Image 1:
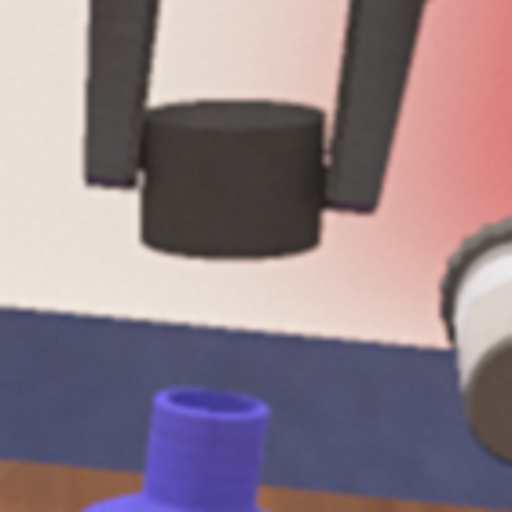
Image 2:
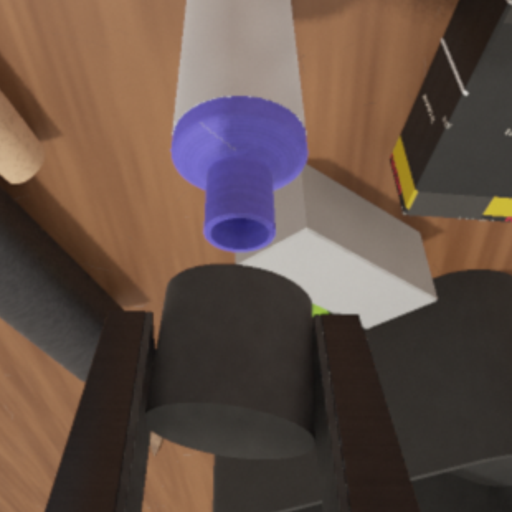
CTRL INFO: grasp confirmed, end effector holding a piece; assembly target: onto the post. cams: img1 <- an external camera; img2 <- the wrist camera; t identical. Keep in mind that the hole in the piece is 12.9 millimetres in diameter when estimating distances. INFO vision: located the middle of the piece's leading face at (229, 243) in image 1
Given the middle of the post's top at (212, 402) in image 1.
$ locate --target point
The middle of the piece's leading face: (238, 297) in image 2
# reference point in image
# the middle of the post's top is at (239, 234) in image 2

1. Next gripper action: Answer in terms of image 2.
Tilt the piece's rear end 5 deg to the right, pivoting on its leading end. Move the piece 11.0 mm further from the camera. Then push it straight on.
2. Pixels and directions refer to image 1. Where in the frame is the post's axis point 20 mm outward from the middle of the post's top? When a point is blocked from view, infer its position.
(239, 197)
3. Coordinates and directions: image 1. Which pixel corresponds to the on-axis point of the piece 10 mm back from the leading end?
(233, 142)
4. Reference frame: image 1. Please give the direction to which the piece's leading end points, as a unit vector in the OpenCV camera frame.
[0.03, 0.94, 0.33]
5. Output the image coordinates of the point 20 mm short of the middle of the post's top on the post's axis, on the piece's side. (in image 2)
(240, 396)
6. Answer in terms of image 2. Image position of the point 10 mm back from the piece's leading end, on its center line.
(230, 399)
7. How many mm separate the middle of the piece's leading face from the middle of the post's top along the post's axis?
13.6 mm
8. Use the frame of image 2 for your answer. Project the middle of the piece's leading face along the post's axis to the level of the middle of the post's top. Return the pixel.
(238, 192)
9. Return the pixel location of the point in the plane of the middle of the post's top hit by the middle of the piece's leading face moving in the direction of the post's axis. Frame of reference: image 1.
(212, 378)
